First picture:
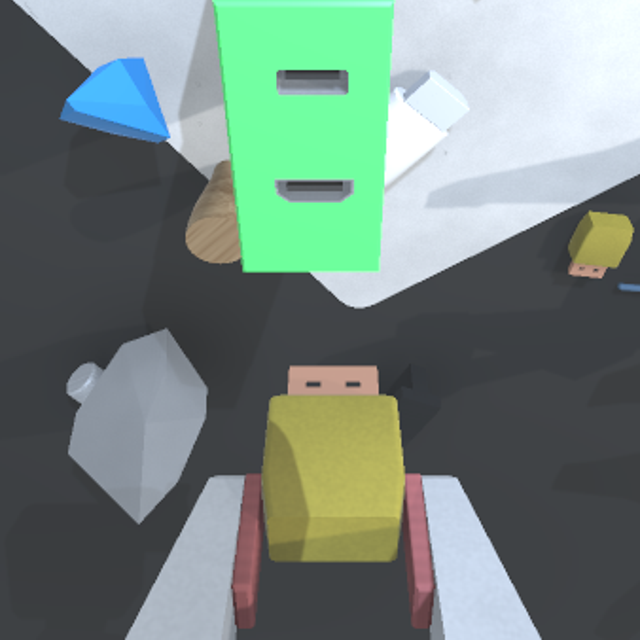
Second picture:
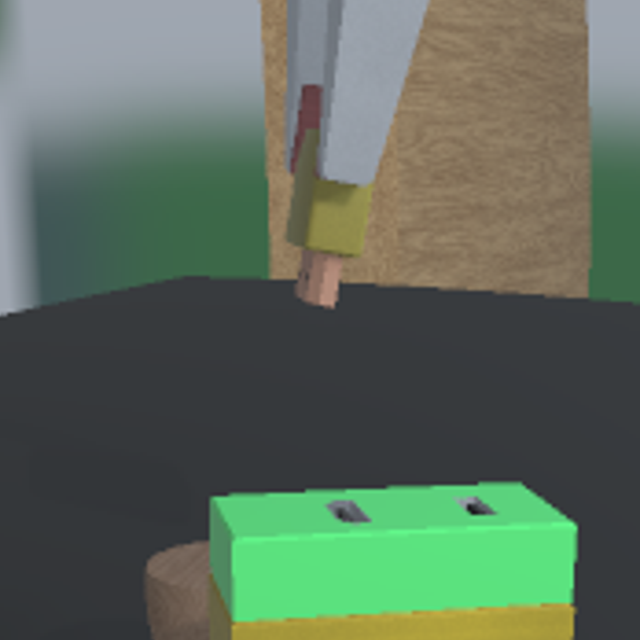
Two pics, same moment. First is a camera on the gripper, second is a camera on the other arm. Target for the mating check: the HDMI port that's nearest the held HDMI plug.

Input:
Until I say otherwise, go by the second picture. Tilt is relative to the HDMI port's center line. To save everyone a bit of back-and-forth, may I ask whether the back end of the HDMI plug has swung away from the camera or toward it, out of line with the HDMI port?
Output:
Away
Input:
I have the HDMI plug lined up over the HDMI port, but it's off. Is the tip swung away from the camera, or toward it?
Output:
Toward the camera.
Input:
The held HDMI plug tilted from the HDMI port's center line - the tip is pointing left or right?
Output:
Left
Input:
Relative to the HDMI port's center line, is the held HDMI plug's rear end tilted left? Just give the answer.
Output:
No
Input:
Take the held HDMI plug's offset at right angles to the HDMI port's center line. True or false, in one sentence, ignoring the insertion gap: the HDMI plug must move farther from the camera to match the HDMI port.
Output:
True, it must move farther from the camera.
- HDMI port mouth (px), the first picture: (314, 190)
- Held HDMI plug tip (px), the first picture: (333, 376)
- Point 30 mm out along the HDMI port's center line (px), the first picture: (310, 305)
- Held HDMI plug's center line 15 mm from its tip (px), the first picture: (333, 449)
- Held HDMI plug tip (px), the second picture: (313, 301)
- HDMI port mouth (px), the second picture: (346, 511)
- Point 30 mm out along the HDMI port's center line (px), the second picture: (346, 348)
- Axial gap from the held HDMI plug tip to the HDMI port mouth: 39.1 mm
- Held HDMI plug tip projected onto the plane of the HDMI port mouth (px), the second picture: (315, 519)
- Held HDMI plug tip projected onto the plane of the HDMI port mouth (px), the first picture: (333, 216)
